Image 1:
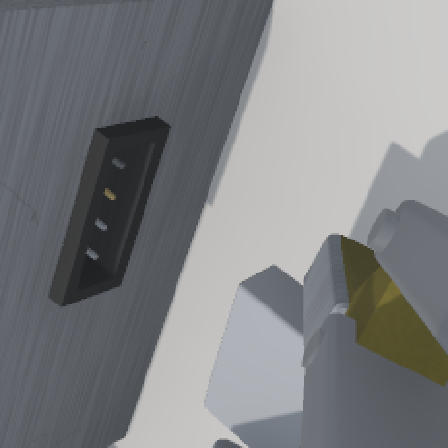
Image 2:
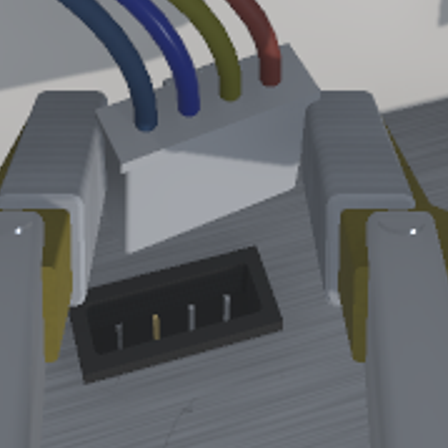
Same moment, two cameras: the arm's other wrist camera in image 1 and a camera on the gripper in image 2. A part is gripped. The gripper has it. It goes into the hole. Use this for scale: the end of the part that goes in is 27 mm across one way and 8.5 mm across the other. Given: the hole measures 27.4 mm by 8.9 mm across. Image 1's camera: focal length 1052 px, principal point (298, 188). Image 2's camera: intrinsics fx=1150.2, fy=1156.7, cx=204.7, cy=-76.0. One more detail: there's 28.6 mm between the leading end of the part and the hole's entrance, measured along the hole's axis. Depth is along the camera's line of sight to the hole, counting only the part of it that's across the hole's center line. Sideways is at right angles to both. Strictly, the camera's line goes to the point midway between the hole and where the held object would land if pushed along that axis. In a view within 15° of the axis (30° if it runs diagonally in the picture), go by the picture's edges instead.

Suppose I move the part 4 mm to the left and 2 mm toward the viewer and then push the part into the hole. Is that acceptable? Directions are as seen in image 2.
No. Swing the part's back end 2° to the left, pivoting on its leading end. Turn it 9° clockwise, as seen from its back end. Then make that move, and guide it straight in.
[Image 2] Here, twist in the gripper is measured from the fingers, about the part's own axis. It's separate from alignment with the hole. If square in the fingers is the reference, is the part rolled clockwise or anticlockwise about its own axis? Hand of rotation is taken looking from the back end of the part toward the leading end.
Anticlockwise
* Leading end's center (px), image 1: (237, 336)
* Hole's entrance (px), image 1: (115, 217)
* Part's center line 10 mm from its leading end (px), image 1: (284, 376)
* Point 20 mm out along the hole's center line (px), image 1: (201, 285)
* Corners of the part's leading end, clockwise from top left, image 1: (237, 283), (275, 261), (237, 382), (200, 407)
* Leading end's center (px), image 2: (200, 197)
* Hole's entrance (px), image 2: (173, 307)
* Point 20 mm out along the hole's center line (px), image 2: (173, 241)
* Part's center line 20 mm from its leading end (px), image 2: (208, 112)
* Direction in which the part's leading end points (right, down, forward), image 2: [-0.05, 0.72, 0.69]
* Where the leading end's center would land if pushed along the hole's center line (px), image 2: (197, 295)
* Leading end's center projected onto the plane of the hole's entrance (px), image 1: (113, 238)
